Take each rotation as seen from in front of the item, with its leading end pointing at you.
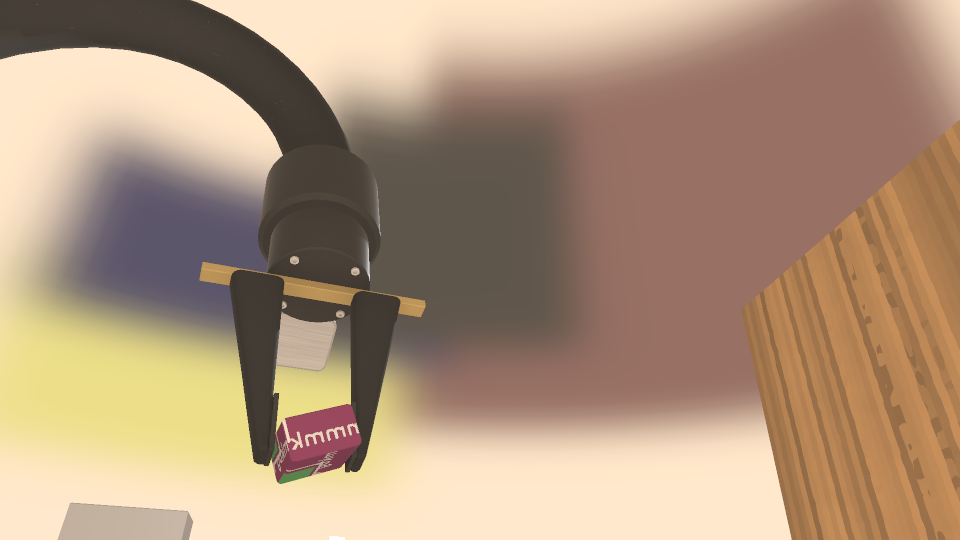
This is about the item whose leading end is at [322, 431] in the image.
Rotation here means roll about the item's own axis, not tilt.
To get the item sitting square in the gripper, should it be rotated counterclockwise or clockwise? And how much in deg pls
clockwise, 20 deg
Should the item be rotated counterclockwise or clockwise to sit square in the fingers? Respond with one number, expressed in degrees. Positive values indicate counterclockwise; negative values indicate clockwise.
-20
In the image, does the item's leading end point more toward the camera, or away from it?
toward
